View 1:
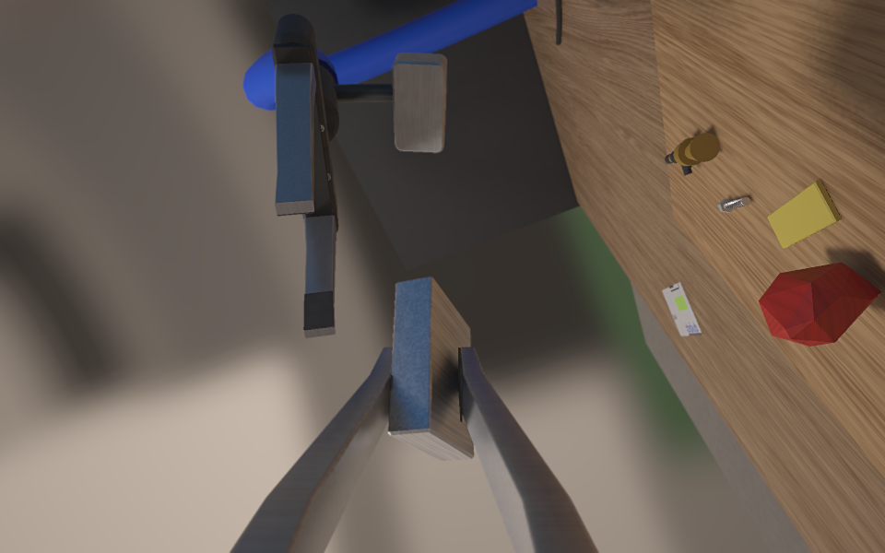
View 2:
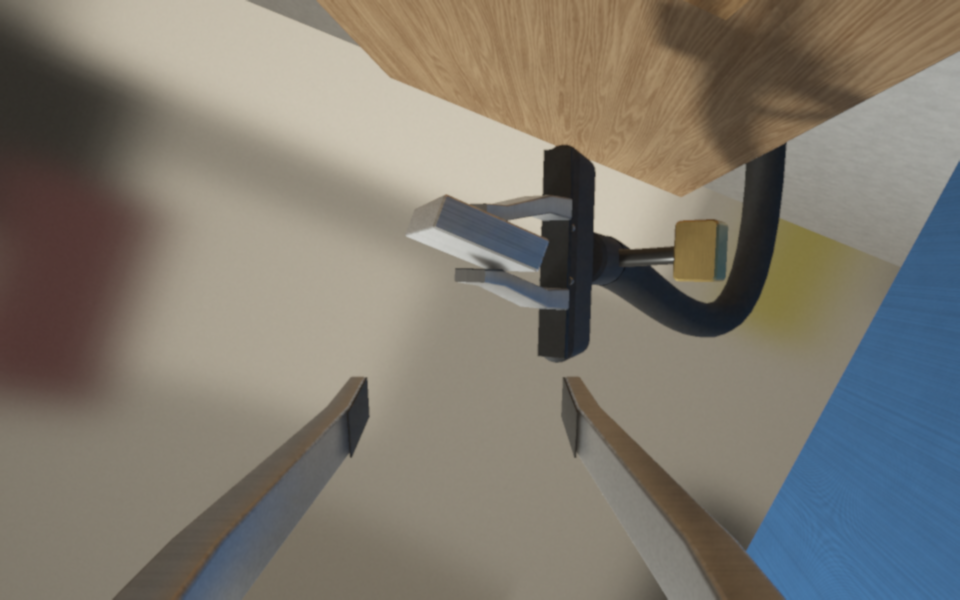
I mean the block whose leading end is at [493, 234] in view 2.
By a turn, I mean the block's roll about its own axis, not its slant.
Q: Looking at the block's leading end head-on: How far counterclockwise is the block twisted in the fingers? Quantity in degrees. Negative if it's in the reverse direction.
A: -19

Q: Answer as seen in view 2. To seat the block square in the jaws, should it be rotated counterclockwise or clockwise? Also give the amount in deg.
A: 19 degrees counterclockwise

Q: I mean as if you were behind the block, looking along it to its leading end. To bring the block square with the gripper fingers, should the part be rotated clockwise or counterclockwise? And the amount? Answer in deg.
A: 19 degrees clockwise
